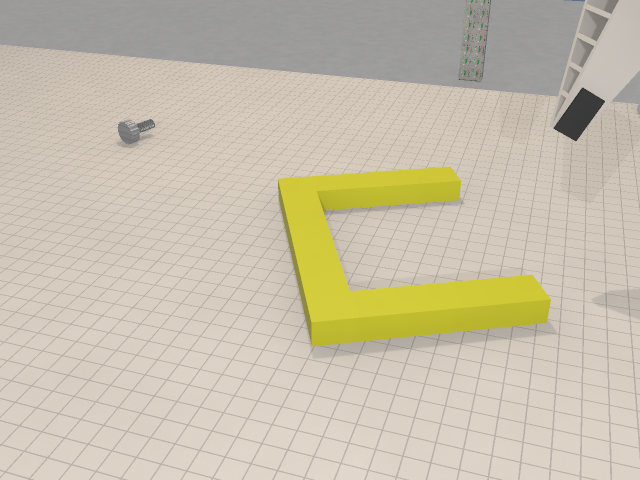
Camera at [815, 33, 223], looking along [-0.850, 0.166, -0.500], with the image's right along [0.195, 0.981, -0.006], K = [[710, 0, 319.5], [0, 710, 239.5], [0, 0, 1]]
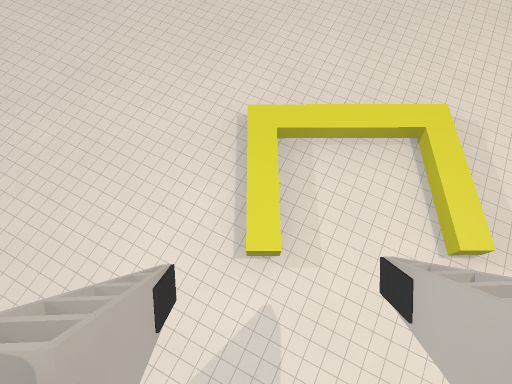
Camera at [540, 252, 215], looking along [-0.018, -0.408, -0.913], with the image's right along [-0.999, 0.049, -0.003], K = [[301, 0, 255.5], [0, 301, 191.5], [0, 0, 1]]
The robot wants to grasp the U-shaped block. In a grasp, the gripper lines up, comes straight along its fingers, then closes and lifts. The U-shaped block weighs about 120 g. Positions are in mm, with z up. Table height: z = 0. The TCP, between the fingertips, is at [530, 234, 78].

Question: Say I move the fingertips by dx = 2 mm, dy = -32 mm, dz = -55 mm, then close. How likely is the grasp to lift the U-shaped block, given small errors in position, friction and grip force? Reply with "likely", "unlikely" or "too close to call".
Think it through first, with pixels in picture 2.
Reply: Open fingertips: [196, 243] and [335, 238]
Their height above the table: 24 mm
Way in: clear.
Between the pads: nothing. They close 5 mm short of it.
Answer: unlikely

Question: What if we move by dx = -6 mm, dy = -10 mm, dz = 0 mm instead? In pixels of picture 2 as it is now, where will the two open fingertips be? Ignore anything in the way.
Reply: [191, 257] and [388, 250]

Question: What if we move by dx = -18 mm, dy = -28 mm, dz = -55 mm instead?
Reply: [227, 248] and [366, 243]
